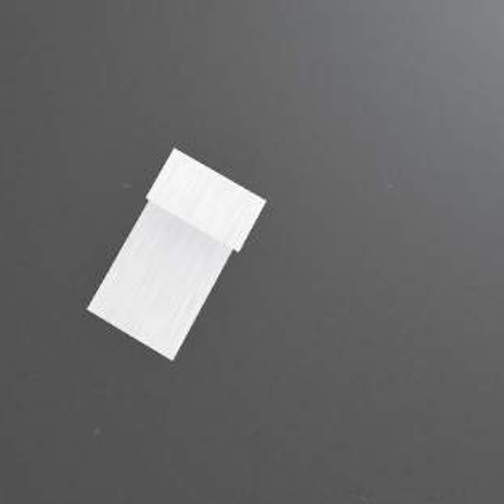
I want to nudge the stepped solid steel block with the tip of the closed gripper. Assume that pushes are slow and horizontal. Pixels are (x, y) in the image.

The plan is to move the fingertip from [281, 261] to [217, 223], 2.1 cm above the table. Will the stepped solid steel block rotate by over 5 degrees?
Yes
